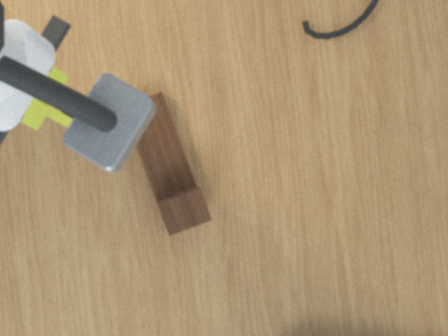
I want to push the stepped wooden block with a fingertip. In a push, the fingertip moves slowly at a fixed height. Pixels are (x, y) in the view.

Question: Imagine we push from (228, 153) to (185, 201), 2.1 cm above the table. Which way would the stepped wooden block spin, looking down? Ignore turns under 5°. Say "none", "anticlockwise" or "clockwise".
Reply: clockwise
